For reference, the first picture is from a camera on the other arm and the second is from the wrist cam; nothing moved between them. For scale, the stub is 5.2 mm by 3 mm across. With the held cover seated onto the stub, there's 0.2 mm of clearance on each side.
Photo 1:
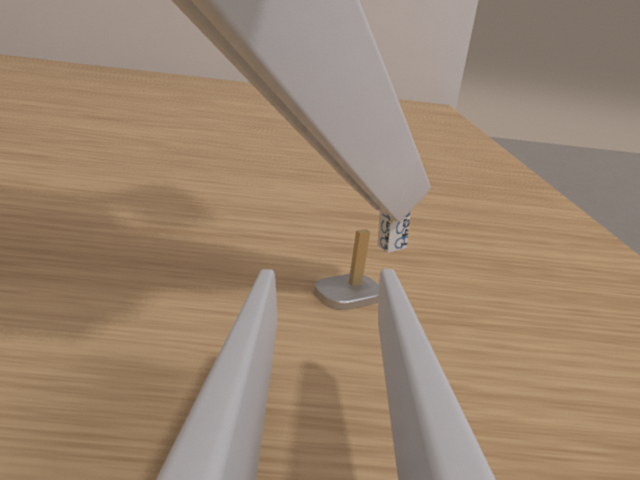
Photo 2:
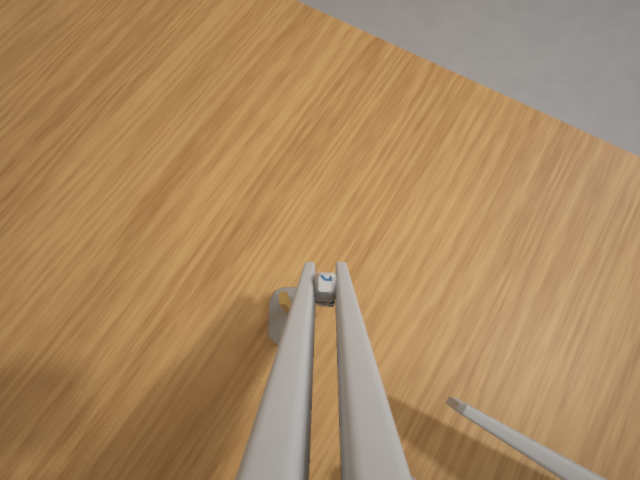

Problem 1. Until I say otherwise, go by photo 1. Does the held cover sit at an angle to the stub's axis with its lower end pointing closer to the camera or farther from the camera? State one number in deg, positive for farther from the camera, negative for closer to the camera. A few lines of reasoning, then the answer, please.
If it were straight, the held cover would be seen about 67° from end-on
It's seen about 62° from end-on
Its upper end leans 67 - 62 = 5° closer to the camera, so its lower end points farther from the camera
So: 5

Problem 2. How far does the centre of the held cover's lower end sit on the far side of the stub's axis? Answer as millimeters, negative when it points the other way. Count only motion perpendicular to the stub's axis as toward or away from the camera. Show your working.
Photo 1: lower end at (392, 247), stub at (363, 231)
Photo 2: lower end at (325, 295), stub at (282, 297)
Let g be the gap along the axis, d the offset away from photo 1's camera, and s the offset to the right in photo 1
s ≈ 12.3 mm
In photo 1 it looks -4.5 mm out along the axis: 0.93 g + 0.38 d - 0.01 s = -4.5
In photo 2 it looks -8.3 mm out along the axis: 0.22 g + 0.93 d + 0.3 s = -8.3
Solving: g = 0.6 mm, d = -13.0 mm
So: -13.0

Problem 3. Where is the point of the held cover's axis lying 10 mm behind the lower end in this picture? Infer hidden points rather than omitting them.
(393, 223)

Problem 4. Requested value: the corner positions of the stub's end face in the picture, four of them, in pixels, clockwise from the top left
(356, 230), (366, 229), (370, 231), (360, 233)

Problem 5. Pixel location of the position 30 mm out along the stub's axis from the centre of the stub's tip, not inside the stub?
(373, 160)

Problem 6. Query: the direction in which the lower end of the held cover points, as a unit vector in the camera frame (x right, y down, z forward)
[-0.01, 0.89, 0.46]

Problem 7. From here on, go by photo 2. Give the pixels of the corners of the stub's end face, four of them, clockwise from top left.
(279, 291), (286, 291), (286, 303), (278, 303)

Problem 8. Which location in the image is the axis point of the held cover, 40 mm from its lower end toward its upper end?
(325, 284)

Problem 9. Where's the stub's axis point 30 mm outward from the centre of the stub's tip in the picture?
(273, 281)

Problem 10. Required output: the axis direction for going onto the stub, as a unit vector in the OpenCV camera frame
[0.02, 0.33, 0.94]

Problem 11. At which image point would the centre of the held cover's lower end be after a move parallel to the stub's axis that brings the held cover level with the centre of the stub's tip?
(325, 295)

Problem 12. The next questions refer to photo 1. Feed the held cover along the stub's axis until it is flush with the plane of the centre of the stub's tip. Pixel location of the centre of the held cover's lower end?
(391, 248)
